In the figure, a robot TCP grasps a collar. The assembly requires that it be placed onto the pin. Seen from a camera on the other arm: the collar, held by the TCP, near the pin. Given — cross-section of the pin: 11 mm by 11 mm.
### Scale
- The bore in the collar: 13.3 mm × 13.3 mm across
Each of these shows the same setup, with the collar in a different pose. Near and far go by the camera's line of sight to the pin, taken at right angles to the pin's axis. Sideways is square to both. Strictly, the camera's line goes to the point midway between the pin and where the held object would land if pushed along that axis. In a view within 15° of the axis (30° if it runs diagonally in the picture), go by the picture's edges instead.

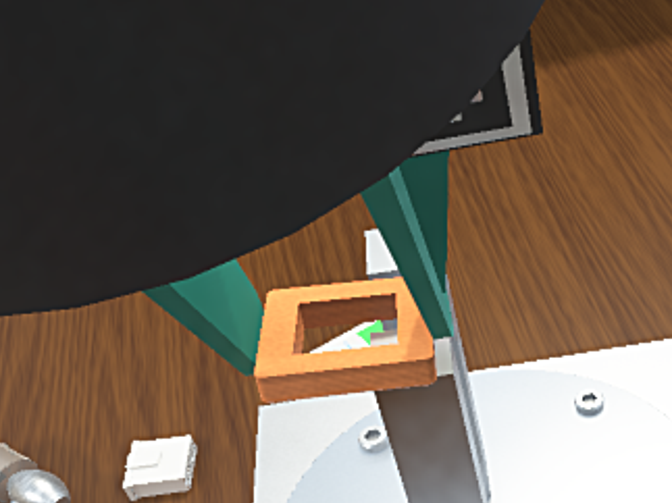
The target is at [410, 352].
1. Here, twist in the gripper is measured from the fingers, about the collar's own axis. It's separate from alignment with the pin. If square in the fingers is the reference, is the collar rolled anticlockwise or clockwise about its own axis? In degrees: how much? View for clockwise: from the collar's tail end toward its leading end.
Anticlockwise, 1 degree
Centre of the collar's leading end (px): [351, 349]
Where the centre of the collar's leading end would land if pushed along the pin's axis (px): [356, 362]

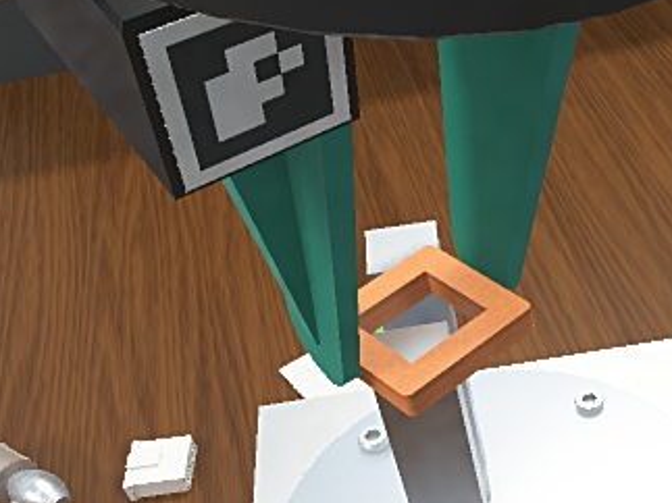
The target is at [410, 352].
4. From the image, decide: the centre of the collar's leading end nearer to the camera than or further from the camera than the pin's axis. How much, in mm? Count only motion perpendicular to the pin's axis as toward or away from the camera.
Further, 0.7 mm
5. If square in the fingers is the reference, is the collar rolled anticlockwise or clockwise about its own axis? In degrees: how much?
Anticlockwise, 6 degrees
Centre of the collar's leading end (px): [425, 337]
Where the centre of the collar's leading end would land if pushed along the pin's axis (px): [427, 345]

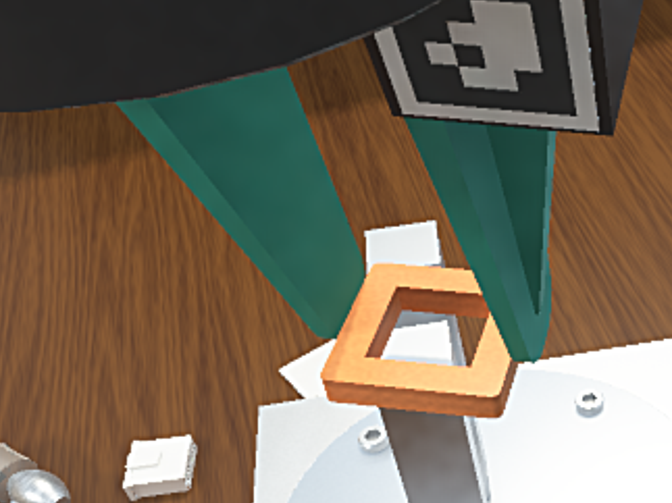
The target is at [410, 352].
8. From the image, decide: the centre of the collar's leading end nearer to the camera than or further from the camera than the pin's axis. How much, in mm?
Nearer, 9.0 mm
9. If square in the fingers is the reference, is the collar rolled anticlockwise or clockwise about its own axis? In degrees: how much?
Anticlockwise, 2 degrees
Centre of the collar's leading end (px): [437, 349]
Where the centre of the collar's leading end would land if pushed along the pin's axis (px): [447, 390]

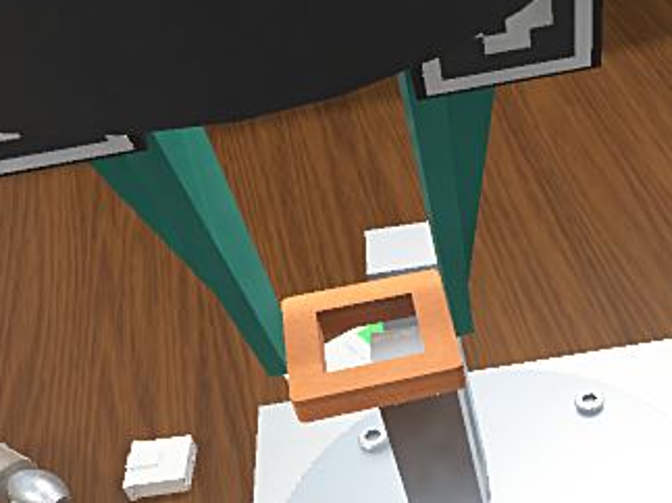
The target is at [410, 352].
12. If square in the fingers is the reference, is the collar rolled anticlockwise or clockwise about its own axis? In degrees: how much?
0 degrees
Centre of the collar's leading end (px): [375, 354]
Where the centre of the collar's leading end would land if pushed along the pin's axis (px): [376, 358]

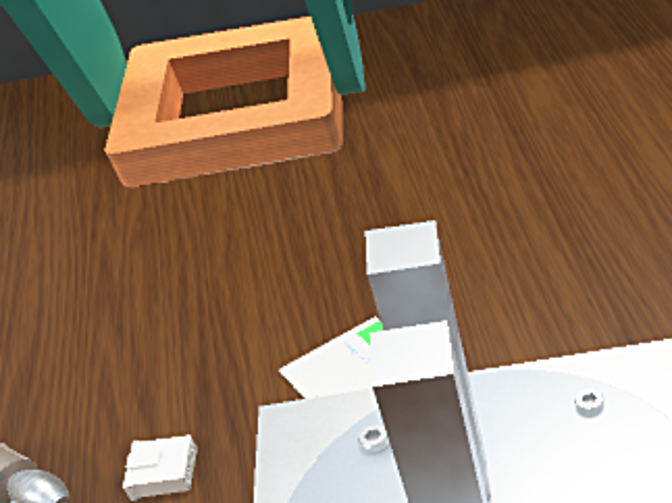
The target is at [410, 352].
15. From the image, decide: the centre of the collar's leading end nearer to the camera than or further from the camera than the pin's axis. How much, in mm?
Nearer, 0.9 mm
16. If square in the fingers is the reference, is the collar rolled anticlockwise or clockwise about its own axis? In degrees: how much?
0 degrees
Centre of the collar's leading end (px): [239, 114]
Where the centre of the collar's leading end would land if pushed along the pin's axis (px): [332, 379]

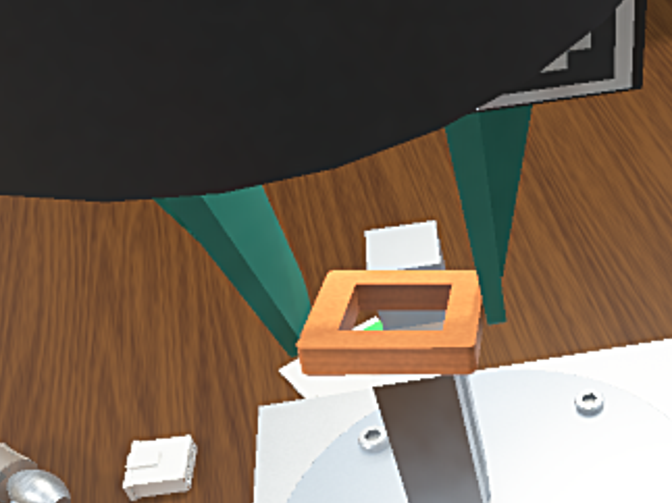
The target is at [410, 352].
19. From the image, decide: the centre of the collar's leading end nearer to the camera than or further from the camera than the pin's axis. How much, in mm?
Nearer, 0.4 mm
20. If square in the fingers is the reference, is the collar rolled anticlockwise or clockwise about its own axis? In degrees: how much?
Clockwise, 8 degrees
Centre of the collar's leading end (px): [400, 333]
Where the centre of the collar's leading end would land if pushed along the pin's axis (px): [406, 355]

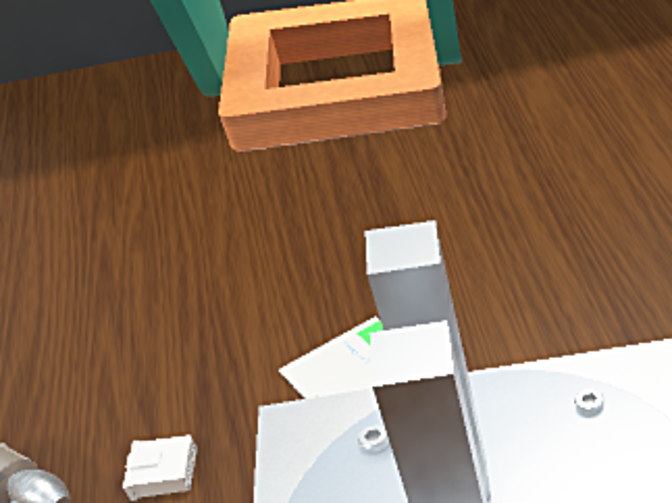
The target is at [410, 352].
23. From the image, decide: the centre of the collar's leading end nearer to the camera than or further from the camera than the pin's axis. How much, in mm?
0.0 mm
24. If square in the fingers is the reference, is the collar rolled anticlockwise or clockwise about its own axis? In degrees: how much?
0 degrees
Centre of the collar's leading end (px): [339, 85]
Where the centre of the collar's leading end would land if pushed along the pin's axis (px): [410, 352]

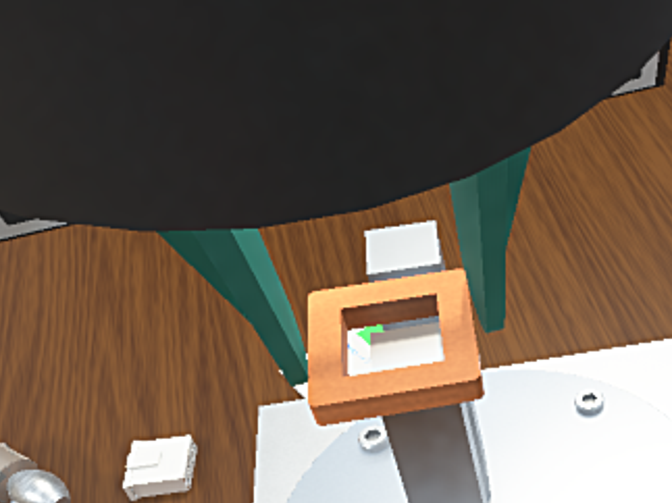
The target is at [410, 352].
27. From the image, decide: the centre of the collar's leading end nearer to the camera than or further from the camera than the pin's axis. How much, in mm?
Nearer, 0.5 mm
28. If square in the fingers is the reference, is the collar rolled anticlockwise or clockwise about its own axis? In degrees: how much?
Clockwise, 9 degrees
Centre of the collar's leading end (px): [397, 355]
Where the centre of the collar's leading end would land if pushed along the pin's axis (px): [398, 358]
